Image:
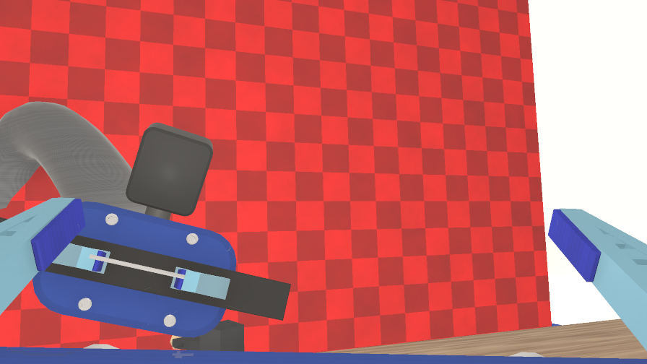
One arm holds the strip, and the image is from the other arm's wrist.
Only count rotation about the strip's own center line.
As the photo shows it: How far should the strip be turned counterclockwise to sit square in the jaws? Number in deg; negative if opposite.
0
